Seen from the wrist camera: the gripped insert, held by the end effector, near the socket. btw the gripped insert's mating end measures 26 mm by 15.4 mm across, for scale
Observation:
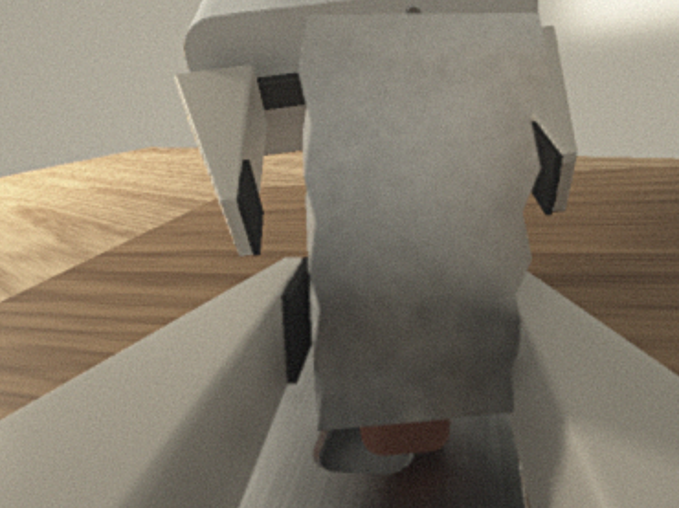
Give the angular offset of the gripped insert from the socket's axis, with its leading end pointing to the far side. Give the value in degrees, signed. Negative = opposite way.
1
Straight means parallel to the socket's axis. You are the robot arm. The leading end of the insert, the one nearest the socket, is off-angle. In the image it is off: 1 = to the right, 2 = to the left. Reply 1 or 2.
2
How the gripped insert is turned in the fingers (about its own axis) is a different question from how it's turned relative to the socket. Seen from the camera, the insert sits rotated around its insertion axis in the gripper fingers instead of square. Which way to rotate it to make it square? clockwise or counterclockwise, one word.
clockwise
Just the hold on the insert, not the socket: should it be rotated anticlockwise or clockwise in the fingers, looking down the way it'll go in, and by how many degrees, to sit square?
Clockwise, 13°
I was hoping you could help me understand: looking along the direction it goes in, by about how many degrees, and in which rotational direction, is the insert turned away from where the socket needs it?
17° counterclockwise
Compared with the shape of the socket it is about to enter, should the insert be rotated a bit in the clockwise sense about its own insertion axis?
Yes
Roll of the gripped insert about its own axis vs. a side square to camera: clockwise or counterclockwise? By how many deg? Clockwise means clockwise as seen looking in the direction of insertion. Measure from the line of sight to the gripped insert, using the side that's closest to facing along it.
10 deg counterclockwise
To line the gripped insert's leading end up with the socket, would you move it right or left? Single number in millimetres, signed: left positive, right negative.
4.9
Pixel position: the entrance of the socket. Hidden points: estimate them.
(371, 416)
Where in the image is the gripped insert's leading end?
(396, 406)
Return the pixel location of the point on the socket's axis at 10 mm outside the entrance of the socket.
(365, 371)
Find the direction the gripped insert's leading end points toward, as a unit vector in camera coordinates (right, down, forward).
[0.02, 0.95, 0.30]
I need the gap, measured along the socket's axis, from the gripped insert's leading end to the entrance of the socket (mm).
2.4
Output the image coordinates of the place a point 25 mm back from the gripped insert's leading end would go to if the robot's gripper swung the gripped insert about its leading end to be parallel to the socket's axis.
(381, 287)
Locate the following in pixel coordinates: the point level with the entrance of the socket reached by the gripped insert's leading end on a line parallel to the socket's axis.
(397, 416)
